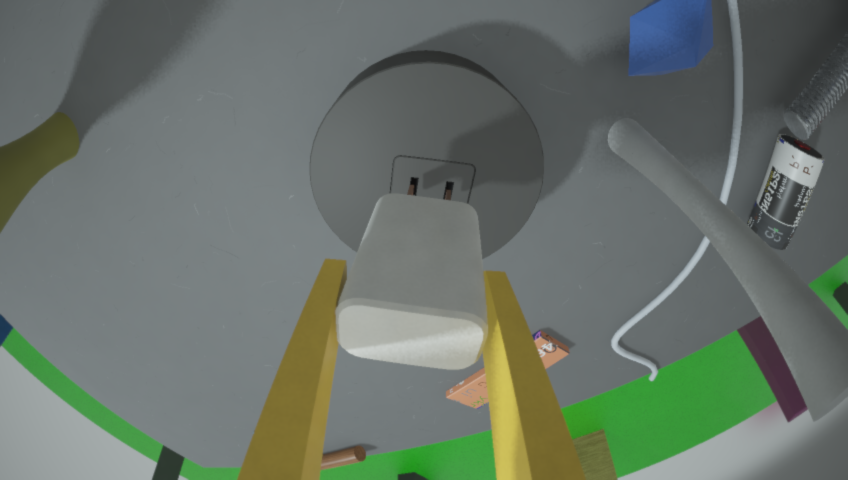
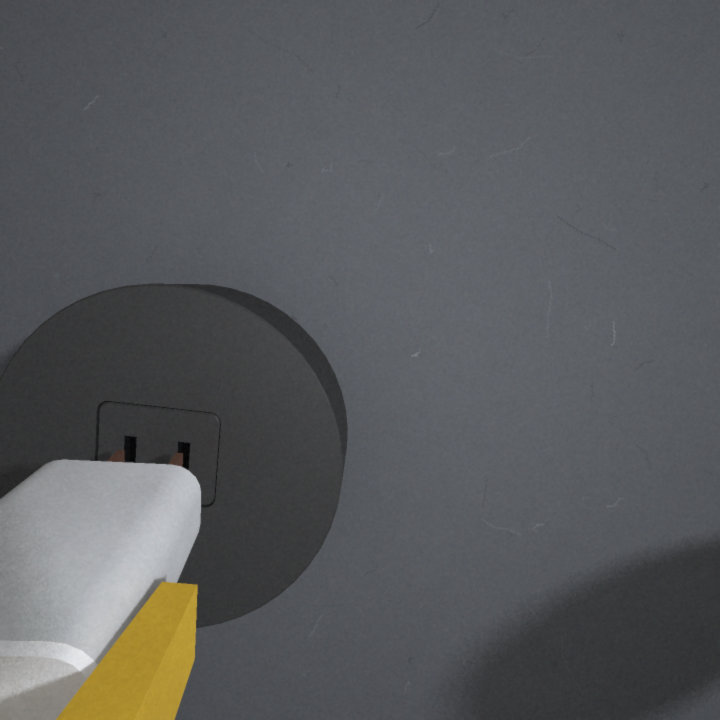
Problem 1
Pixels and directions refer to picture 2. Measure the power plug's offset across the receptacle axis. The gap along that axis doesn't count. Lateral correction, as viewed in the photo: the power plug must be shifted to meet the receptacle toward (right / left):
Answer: Left
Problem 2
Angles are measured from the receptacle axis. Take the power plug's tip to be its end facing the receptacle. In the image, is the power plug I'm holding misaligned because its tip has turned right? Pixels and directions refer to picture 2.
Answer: No
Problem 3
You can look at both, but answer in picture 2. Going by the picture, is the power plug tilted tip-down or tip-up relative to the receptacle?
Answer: tip-up
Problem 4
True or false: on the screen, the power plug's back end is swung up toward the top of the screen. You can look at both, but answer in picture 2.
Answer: False
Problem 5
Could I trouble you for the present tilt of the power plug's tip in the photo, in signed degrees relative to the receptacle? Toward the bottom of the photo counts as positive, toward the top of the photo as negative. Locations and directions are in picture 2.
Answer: -4°
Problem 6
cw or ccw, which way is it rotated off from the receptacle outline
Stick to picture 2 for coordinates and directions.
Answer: ccw
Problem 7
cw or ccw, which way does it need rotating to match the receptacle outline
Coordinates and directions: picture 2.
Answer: cw
